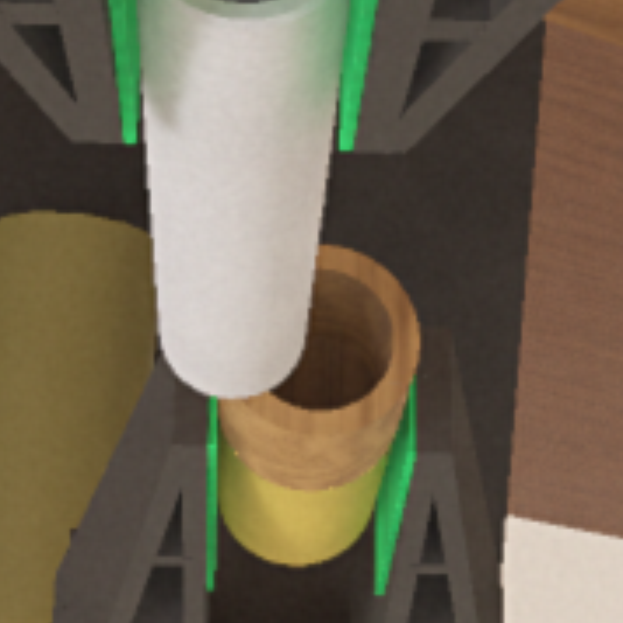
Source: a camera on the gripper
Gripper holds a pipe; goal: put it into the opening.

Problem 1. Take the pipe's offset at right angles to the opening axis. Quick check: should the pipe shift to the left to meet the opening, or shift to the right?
It should shift to the right.
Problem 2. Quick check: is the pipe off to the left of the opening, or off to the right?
It's off to the left.
